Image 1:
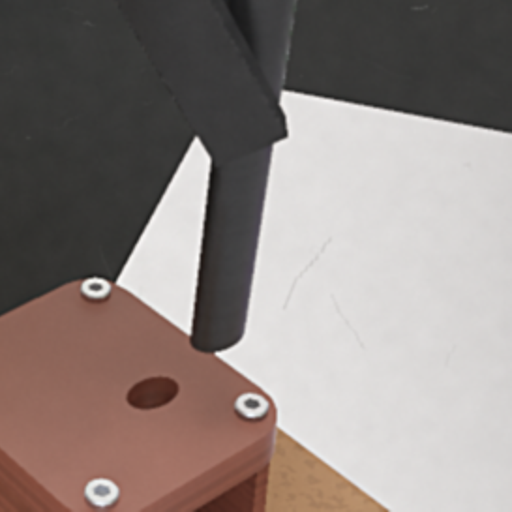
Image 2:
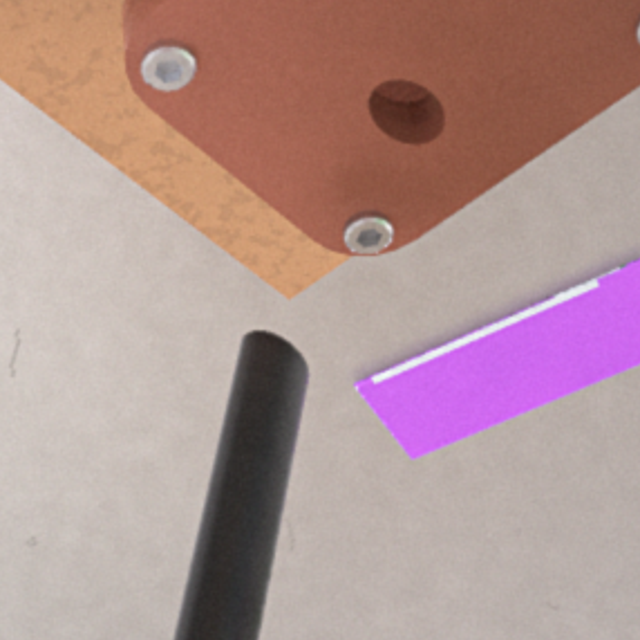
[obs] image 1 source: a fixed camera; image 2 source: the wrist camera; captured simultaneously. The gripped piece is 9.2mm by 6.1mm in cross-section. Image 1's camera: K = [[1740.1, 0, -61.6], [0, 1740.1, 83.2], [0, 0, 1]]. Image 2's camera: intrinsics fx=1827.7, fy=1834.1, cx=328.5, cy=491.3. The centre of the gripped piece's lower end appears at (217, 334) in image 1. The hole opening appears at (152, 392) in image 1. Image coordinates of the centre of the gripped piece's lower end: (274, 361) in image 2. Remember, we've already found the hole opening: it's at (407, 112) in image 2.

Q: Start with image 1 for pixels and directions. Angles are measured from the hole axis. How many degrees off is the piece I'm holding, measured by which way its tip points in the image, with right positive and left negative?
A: -2°

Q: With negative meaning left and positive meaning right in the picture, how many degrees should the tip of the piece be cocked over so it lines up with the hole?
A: 2°

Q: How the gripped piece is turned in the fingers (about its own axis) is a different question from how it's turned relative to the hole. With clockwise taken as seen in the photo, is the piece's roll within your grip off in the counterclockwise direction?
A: Yes

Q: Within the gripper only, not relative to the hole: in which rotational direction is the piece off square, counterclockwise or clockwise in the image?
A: Counterclockwise

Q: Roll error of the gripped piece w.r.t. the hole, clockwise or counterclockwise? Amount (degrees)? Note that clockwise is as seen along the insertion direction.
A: Clockwise, 11°

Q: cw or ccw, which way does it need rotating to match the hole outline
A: ccw

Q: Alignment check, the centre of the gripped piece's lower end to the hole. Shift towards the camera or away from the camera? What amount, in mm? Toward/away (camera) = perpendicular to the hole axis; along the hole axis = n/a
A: Away, 16 mm

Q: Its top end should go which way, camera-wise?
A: Away from the camera.
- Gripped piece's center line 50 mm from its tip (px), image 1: (248, 105)
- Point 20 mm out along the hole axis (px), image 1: (157, 298)
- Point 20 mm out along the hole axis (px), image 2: (436, 242)
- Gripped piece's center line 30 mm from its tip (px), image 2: (223, 606)
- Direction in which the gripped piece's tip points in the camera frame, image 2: [0.13, -0.77, 0.62]
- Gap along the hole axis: 27 mm
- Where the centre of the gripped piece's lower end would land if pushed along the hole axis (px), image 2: (250, 183)
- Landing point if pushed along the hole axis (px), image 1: (207, 465)
